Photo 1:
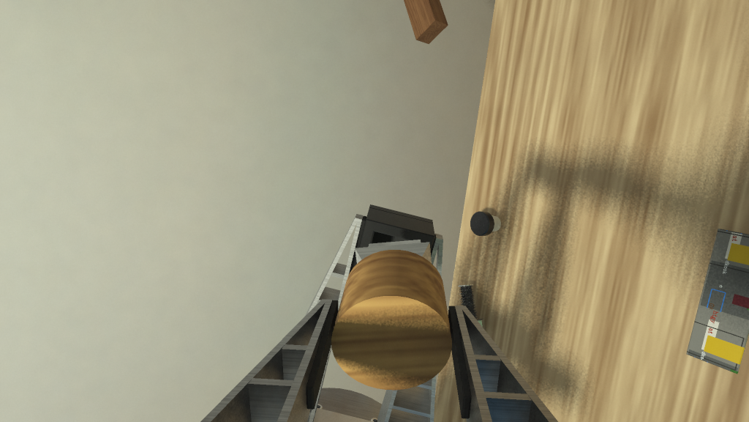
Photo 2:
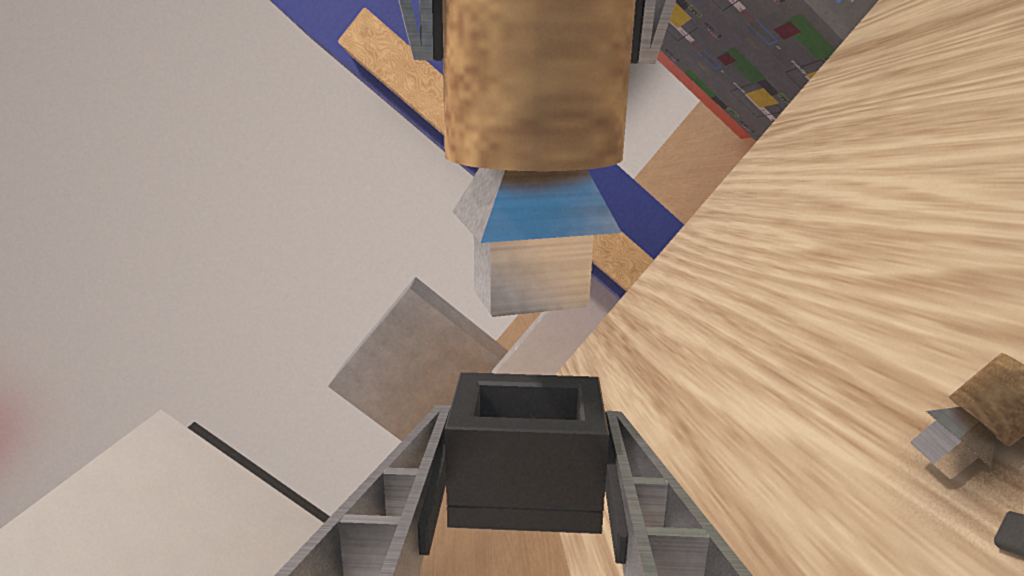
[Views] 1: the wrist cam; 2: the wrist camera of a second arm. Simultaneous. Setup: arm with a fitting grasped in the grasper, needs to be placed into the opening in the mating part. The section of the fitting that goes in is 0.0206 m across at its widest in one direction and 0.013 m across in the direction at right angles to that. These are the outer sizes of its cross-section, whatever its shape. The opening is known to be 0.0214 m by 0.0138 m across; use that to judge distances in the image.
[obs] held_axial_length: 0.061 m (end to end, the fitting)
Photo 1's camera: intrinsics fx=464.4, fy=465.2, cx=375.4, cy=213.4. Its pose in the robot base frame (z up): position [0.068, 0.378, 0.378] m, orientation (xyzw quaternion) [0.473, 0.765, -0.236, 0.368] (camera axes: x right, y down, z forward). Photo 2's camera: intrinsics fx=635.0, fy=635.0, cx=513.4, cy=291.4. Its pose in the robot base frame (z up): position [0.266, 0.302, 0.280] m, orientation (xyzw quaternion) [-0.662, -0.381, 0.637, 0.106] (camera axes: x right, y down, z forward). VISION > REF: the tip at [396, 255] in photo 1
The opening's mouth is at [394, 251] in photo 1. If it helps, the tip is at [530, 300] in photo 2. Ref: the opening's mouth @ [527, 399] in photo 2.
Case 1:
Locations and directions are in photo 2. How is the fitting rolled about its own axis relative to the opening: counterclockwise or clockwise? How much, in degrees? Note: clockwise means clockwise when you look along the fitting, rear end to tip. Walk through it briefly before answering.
Across its tip, its midline runs from [484, 305] to [574, 296]
Matched to the opening, that would run from [482, 299] to [577, 302]
So it's rolled about 20° counterclockwise
Final answer: 20° counterclockwise
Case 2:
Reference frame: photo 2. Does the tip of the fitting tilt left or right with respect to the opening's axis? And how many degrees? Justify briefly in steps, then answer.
Tip at [530, 300]
50 mm back along its center line: [537, 40]
If it were straight, that would be at [535, 40]
The difference has a component of 2.0 px right
At about 5.58 px/mm, that's 2.0 / 5.58 = 0.4 mm
Its rear end leans asin(0.4 / 50) = 0° that way
Final answer: 0°
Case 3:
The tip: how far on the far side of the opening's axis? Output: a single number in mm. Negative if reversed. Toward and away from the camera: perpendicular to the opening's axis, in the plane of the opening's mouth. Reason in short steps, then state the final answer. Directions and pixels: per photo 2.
Photo 2: tip at [530, 300], opening at [527, 399]
Photo 1: tip at [396, 255], opening at [394, 251]
Let g be the gap along the axis, d the offset away from photo 2's camera, and s the offset to the right in photo 2
s ≈ 0.0 mm
In photo 2 it looks 20.1 mm out along the axis: 0.87 g + 0.49 d = 20.1
In photo 1 it looks 1.5 mm out along the axis: 0.37 g - 0.92 d + 0.15 s = 1.5
Solving: g = 19.6 mm, d = 6.2 mm
Final answer: 6.2
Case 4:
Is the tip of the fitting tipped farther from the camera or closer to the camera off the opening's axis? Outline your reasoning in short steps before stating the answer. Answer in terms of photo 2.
If it were straight, the fitting would be seen about 70° from end-on
It's seen about 68° from end-on
Its rear end leans 70 - 68 = 2° closer to the camera, so its tip points farther from the camera
Final answer: farther
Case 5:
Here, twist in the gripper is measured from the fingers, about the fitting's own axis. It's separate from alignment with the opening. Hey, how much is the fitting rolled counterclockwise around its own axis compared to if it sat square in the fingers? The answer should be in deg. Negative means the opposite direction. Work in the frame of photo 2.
8
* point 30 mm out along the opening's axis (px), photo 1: [391, 280]
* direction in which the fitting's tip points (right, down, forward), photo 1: [0.07, -0.32, 0.94]
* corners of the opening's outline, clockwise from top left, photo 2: [479, 382], [578, 385], [581, 418], [472, 414]
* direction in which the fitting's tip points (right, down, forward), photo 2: [-0.02, 0.93, 0.36]
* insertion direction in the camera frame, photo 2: [-0.01, 0.94, 0.33]
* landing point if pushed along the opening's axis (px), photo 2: [528, 385]
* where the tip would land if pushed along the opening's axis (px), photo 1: [397, 239]
